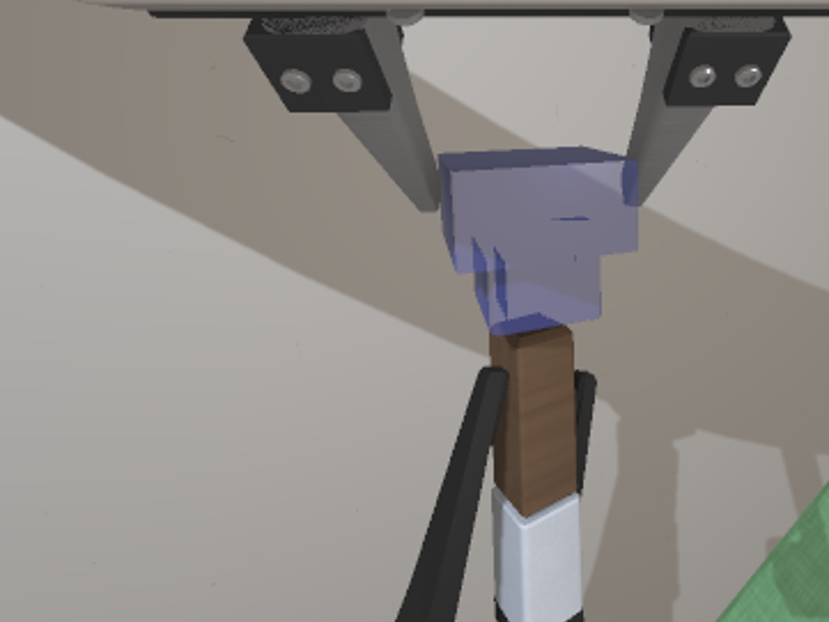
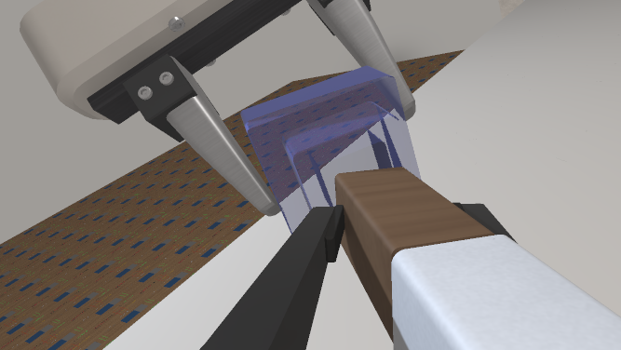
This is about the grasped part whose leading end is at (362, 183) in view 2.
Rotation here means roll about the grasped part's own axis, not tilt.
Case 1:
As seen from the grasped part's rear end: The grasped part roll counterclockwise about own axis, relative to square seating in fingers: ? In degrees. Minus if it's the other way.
15

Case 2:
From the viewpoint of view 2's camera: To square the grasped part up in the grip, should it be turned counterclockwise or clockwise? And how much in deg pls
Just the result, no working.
15° counterclockwise

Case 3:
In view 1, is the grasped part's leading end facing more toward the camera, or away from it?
Away

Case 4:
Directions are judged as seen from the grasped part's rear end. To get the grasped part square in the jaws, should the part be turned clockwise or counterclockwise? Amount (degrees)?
15° clockwise

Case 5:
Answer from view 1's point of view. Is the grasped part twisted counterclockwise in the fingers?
Yes
